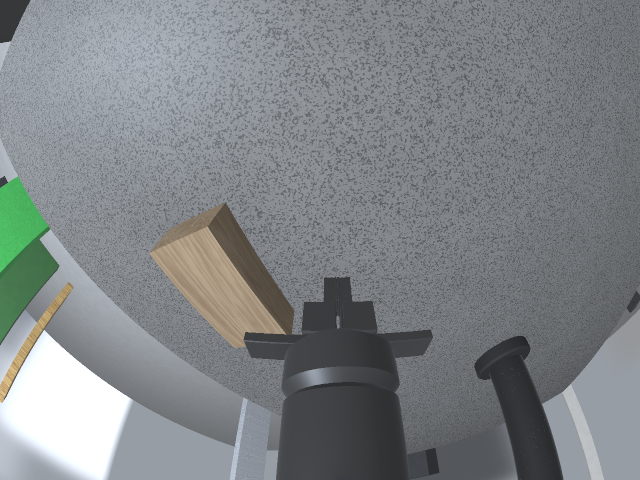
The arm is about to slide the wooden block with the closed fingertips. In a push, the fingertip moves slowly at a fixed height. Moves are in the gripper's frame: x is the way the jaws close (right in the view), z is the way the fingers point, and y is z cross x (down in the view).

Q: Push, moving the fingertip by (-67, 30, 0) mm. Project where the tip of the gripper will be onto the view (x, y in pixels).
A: (246, 312)

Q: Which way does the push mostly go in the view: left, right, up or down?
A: left

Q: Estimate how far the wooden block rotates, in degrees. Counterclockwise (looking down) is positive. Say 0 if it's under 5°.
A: -26

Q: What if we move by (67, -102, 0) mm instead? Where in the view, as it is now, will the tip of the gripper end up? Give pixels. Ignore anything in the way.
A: (470, 132)
